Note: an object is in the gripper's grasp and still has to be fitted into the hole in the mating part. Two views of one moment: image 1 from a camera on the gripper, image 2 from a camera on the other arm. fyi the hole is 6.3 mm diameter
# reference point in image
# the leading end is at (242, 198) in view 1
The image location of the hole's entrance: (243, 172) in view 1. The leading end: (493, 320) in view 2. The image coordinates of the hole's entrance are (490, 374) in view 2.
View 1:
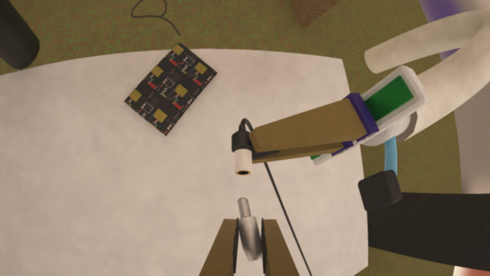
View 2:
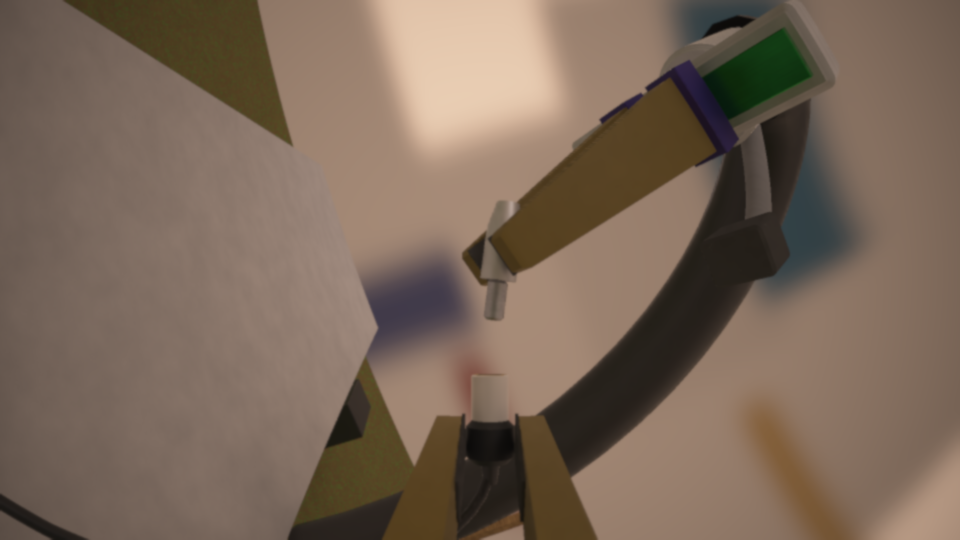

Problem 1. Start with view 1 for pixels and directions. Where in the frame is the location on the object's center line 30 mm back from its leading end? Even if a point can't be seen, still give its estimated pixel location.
(254, 255)
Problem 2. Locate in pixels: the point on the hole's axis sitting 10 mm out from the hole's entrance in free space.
(243, 190)
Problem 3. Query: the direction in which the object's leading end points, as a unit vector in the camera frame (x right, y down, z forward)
[-0.20, -0.84, 0.50]
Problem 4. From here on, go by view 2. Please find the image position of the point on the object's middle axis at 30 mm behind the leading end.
(506, 211)
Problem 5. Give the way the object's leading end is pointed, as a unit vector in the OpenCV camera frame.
[-0.13, 0.99, -0.05]
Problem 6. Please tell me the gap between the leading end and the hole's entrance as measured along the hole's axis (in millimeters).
15 mm
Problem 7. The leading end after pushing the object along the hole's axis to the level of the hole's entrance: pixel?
(493, 374)
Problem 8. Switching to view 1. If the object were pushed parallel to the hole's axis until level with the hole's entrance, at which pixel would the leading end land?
(241, 172)
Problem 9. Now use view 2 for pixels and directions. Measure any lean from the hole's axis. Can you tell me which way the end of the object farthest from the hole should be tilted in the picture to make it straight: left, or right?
Left
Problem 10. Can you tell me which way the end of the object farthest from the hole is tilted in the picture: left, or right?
Right
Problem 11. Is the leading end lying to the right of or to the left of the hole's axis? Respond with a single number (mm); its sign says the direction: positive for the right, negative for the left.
+1
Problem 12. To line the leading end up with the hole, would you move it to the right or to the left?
Left
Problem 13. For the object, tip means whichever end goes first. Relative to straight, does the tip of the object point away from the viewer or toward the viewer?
away
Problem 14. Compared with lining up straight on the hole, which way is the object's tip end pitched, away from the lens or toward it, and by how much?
Away from the lens, 7°
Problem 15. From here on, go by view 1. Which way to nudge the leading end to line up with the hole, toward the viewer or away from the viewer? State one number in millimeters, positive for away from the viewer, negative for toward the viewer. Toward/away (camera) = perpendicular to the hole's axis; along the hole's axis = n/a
+1
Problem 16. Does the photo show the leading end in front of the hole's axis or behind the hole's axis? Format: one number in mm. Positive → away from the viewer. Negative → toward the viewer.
-1
